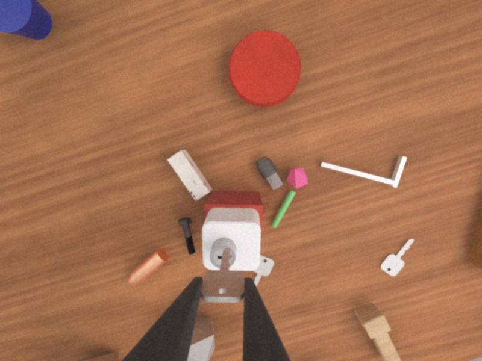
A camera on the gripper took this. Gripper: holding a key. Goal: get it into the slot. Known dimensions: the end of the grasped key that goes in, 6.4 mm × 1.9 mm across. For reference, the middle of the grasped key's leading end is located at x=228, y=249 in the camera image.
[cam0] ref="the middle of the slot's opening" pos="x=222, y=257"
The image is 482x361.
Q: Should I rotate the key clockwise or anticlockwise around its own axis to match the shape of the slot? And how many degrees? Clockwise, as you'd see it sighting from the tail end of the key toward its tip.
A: Can't tell exactly from this view: probably between 25.0 deg clockwise and 3.0 deg anticlockwise. I'd look again from closer, or from another side.

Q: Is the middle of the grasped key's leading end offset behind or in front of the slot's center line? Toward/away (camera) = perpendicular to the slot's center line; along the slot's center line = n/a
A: in front

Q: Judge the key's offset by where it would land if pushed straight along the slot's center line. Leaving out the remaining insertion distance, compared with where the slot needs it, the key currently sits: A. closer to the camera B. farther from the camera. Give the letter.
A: A

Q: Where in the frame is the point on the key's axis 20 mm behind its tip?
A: x=226, y=267

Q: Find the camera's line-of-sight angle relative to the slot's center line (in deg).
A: 31.5

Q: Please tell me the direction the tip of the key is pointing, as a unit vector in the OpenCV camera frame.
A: [0.02, -0.24, 0.97]

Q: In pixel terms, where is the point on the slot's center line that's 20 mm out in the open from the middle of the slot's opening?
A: x=219, y=275

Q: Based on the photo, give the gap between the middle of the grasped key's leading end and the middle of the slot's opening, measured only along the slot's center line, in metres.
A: 0.0104

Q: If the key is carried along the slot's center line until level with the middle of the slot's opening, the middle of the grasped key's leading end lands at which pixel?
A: x=229, y=241
